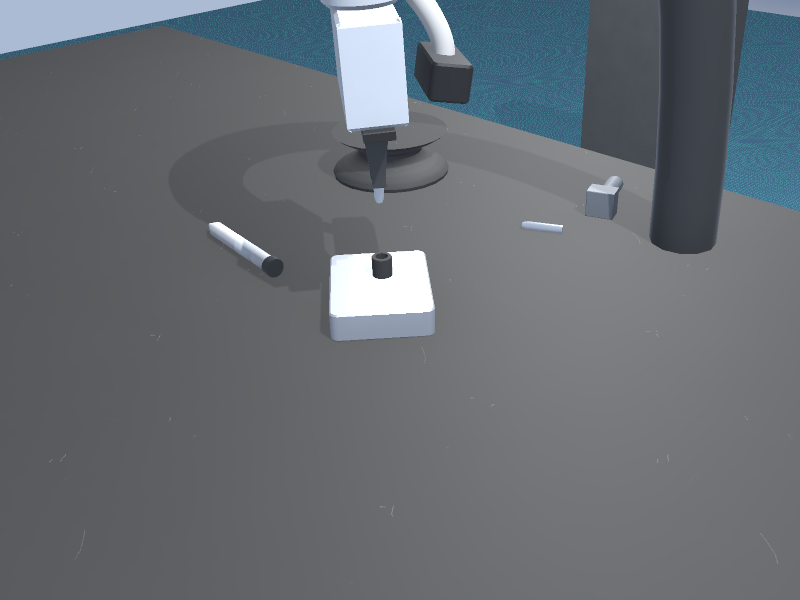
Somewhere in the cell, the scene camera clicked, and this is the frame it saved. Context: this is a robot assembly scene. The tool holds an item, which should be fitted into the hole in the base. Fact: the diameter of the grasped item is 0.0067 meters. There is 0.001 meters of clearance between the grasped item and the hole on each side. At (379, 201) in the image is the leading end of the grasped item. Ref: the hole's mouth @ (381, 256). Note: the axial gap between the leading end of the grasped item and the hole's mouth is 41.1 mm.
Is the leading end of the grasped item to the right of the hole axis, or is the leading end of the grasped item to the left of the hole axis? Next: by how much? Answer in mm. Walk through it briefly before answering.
Bottom at (379, 201), hole at (381, 256)
Gap along the axis ≈ 41.1 mm
Pushed straight in, it lands at (382, 256)
Its miss has a component of 0.5 px right
Scale that way ≈ 1.45 px/mm
Offset = 0.5 / 1.45 = 0.3 mm
Answer: 0.3 mm right
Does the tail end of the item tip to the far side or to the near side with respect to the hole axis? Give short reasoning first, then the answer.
If it were straight, the item would be seen about 66° from end-on
It's seen about 56° from end-on
Its tail end leans 66 - 56 = 10° to the near side, so its bottom points to the far side
Answer: near side
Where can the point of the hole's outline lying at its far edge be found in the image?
(381, 253)
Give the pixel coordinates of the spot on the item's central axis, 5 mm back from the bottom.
(379, 195)
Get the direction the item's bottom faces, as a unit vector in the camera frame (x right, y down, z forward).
[0.03, 0.77, 0.64]
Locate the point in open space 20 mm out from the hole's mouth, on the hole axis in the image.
(380, 229)
